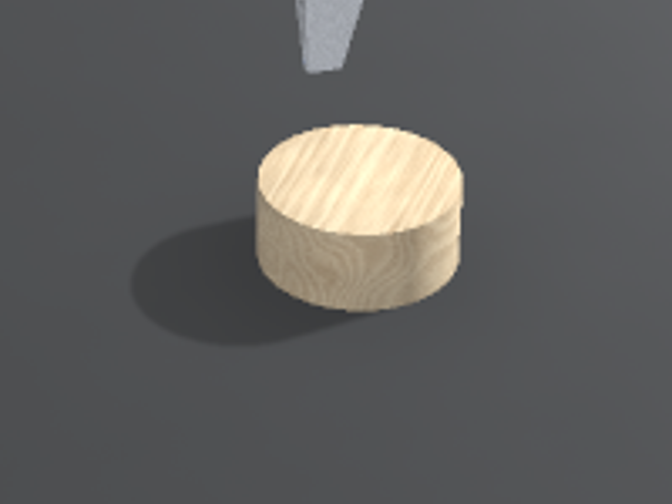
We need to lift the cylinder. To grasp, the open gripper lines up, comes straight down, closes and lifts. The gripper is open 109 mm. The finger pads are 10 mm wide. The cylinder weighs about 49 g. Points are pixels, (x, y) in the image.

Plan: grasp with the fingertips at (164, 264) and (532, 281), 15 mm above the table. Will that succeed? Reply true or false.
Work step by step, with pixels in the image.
Way in: clear.
The fingers overlap it by 12 mm from their tips.
They only catch its edge, so the first finger pushes it aside.
Answer: false
